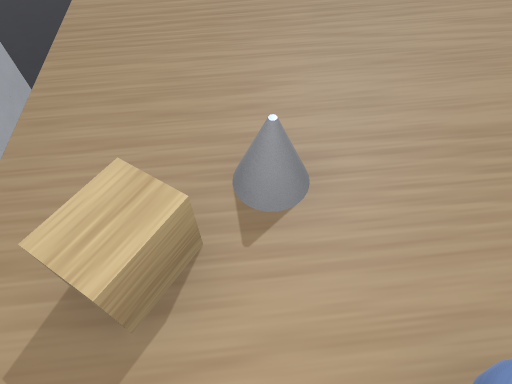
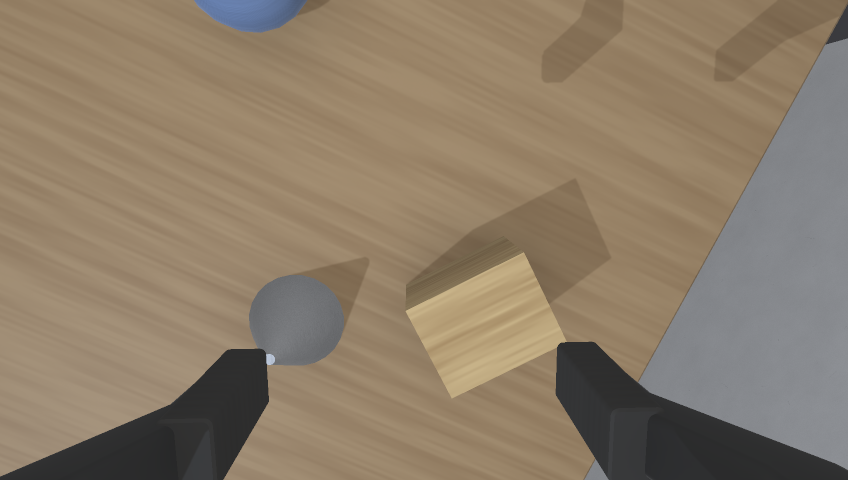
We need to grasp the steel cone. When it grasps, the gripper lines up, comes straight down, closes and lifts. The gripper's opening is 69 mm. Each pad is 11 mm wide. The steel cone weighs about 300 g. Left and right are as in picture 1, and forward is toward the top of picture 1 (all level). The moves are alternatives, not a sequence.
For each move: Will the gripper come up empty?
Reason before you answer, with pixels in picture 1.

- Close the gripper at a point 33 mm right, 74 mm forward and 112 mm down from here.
Open fingertips: (217, 149) and (315, 106)
Their height above the table: 34 mm
Way in: clear.
The fingers overlap it by 10 mm from their tips.
They meet a corner or a slope.
That's too steep for friction to hold.
Answer: Yes

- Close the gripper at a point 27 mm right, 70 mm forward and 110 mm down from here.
Open fingertips: (204, 151) and (304, 107)
Their height above the table: 36 mm
Way in: clear.
The fingers overlap it by 6 mm from their tips.
They meet a corner or a slope.
That's too steep for friction to hold.
Answer: Yes
